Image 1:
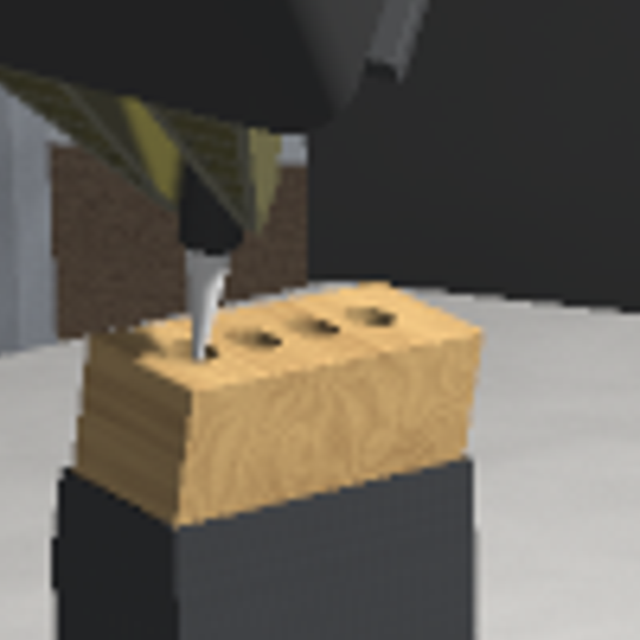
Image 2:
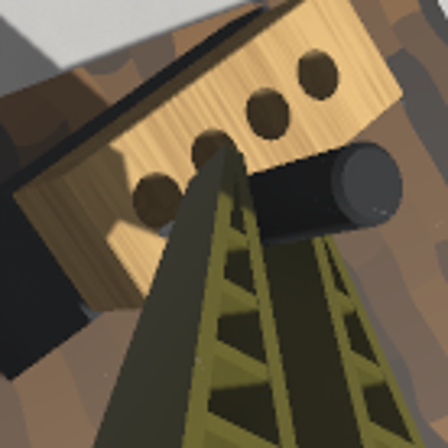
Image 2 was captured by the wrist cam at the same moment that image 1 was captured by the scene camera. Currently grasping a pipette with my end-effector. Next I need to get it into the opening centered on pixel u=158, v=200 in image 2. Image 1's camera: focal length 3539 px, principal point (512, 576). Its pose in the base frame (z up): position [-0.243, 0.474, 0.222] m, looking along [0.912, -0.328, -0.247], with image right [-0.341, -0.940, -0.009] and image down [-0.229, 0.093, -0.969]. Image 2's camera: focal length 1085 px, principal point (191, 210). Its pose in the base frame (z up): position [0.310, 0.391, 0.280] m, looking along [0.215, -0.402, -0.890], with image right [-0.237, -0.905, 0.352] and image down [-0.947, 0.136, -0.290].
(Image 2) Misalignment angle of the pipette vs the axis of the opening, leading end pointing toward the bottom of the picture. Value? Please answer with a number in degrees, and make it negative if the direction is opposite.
1
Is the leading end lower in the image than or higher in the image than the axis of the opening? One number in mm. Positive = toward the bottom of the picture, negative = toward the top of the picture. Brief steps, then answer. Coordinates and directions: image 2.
Leading end at (162, 233), opening at (158, 200)
Gap along the axis ≈ 0.2 mm
Pushed straight in, it lands at (161, 233)
Its miss has a component of 32.5 px toward the bottom of the picture
Scale that way ≈ 5.64 px/mm
Offset = 32.5 / 5.64 = 5.8 mm
Final answer: 5.8
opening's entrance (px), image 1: (191, 350)
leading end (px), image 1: (197, 361)
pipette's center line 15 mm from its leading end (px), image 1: (205, 280)
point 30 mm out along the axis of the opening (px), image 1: (212, 188)
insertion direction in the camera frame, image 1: [-0.16, 0.91, 0.39]
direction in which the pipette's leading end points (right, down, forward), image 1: [-0.12, 0.92, 0.38]
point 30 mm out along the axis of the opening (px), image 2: (247, 178)
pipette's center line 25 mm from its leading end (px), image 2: (231, 216)
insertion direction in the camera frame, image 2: [-0.48, 0.11, 0.87]
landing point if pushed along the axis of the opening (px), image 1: (197, 362)
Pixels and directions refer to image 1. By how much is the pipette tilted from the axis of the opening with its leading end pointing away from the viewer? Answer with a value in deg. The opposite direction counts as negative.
0
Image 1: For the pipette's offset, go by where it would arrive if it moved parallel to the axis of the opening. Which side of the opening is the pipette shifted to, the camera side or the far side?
The camera side, 5.7 mm.
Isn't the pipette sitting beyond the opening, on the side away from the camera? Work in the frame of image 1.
No
